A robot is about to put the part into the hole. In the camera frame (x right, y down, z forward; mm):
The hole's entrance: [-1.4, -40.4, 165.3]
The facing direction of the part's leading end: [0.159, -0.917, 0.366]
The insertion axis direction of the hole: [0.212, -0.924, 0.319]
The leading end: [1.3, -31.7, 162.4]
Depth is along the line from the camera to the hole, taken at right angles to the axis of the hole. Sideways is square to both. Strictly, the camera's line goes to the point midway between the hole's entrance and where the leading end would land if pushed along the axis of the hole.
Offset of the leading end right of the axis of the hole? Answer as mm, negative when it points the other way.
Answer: 4.5
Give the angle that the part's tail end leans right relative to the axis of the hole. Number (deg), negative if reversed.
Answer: 3
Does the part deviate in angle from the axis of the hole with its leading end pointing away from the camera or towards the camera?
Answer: Away
